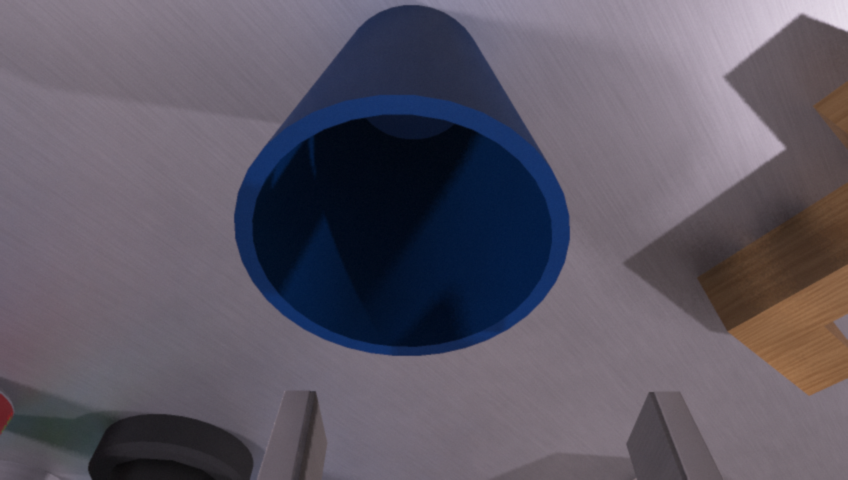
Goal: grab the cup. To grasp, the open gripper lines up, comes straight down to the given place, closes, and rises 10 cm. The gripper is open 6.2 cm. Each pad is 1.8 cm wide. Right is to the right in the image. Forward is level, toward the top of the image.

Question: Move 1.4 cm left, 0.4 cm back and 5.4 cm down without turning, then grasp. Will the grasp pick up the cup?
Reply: No.

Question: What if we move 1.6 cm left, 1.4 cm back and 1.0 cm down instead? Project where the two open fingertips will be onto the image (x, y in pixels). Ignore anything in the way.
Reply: (266, 415) and (538, 416)

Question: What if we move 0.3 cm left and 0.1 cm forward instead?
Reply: (303, 413) and (620, 414)
